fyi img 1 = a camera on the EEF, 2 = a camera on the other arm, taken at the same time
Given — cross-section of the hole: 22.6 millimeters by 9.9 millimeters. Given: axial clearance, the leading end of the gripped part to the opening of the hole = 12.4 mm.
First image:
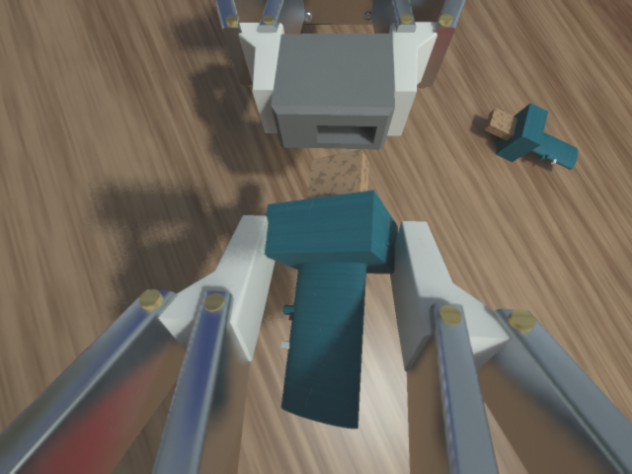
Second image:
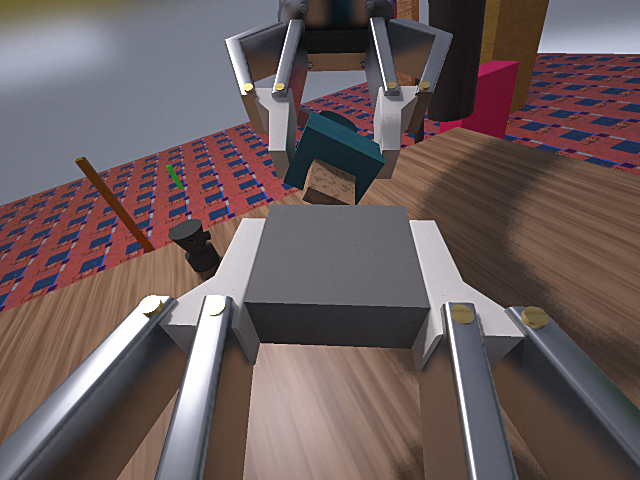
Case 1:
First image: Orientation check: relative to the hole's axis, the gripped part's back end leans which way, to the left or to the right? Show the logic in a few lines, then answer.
Tip at (340, 159)
50 mm back along its center line: (327, 296)
If it were straight, that would be at (335, 296)
The difference has a component of 8.0 px to the left
At about 3.21 px/mm, that's 8.0 / 3.21 = 2.5 mm
Its back end leans asin(2.5 / 50) = 3° that way, so its tip points to the right
Final answer: Left

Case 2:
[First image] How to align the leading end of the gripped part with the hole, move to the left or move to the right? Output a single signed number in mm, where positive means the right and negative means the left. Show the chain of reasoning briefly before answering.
Tip at (340, 159), hole at (345, 135)
Gap along the axis ≈ 12.4 mm
Pushed straight in, it lands at (341, 132)
Its miss has a component of 4.6 px to the left
Scale that way ≈ 2.6 px/mm
Offset = 4.6 / 2.6 = 1.8 mm
Final answer: 1.8

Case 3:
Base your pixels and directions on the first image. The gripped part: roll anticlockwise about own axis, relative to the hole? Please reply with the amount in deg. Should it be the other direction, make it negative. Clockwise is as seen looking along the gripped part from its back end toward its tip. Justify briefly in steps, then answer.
Across its tip, its midline runs from (317, 163) to (364, 154)
Matched to the hole, that would run from (314, 157) to (366, 161)
So it's rolled about 25° anticlockwise
Final answer: 25

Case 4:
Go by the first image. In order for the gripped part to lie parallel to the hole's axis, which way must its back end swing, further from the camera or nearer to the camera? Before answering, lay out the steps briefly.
If it were straight, the gripped part would be seen about 54° from end-on
It's seen about 57° from end-on
Its back end leans 57 - 54 = 3° further from the camera, so its tip points nearer to the camera
Final answer: Nearer

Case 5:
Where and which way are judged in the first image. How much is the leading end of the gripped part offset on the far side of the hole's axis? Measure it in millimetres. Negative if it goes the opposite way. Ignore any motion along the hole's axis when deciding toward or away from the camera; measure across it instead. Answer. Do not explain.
-1.7

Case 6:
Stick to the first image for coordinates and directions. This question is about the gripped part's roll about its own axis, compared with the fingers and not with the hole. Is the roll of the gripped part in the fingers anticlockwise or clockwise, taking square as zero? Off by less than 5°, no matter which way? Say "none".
Anticlockwise
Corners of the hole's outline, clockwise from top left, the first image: (316, 125), (377, 126), (373, 144), (317, 142)
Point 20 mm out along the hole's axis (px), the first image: (344, 179)
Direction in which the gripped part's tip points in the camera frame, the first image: [0.10, -0.95, 0.30]
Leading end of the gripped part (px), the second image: (327, 203)
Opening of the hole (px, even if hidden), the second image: (321, 228)
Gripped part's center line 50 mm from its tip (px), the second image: (335, 145)
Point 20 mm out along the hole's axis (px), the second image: (323, 194)
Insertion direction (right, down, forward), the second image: [-0.05, 0.72, -0.69]
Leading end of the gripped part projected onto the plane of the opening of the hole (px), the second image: (326, 224)
